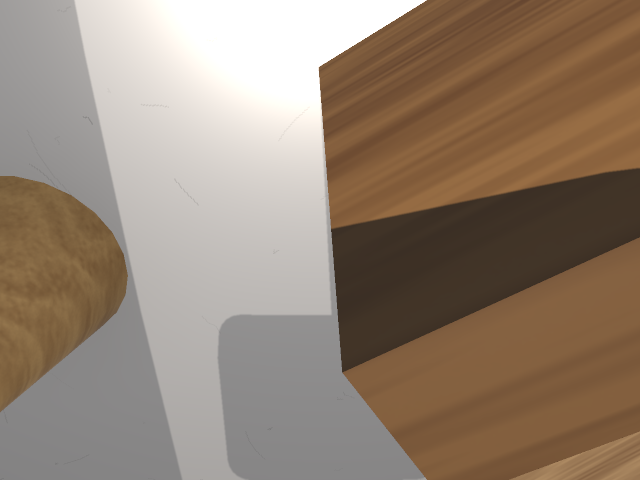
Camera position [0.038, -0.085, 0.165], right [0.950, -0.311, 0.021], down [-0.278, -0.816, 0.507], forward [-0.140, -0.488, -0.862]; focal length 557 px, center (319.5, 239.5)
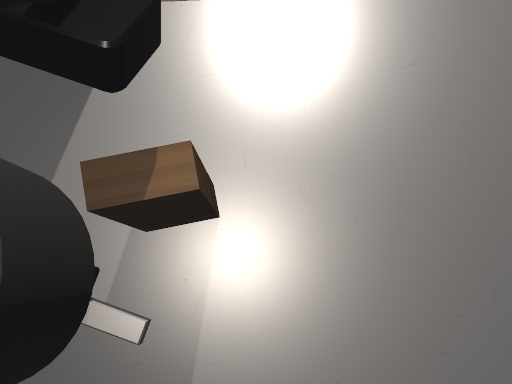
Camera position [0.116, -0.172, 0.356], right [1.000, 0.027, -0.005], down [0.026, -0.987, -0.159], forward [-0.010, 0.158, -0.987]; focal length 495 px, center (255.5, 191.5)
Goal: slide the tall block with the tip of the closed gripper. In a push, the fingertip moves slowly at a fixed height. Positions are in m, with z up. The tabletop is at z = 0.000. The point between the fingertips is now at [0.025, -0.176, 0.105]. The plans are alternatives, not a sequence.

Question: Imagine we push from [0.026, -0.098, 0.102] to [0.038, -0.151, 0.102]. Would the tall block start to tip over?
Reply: Yes

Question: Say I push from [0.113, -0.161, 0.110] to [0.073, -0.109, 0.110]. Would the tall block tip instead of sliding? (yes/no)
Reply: yes

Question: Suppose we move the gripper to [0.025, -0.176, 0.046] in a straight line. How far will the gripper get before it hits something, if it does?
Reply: All the way
